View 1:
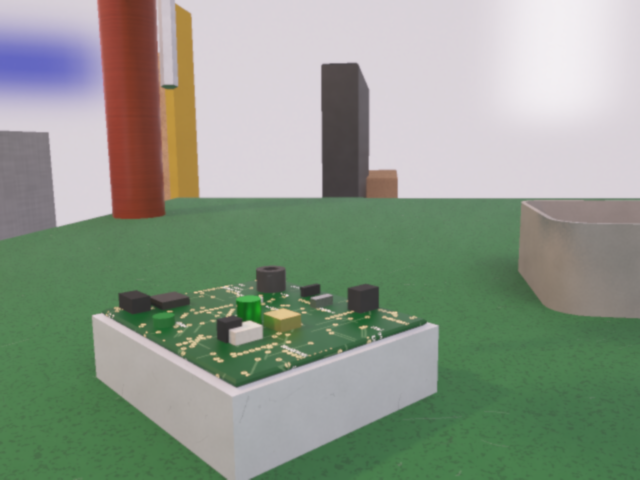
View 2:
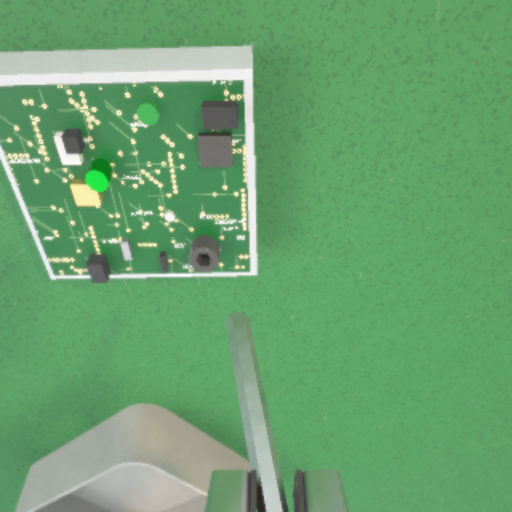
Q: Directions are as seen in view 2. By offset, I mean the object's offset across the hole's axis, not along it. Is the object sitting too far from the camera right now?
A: No
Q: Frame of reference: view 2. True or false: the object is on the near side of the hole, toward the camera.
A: True
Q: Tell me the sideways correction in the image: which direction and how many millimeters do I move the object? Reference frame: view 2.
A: Left, 11.4 mm
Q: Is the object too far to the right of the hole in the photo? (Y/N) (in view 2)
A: Y
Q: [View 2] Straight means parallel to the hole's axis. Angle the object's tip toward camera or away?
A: away
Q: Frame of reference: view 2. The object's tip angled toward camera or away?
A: toward
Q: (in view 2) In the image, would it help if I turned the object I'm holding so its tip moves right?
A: Yes
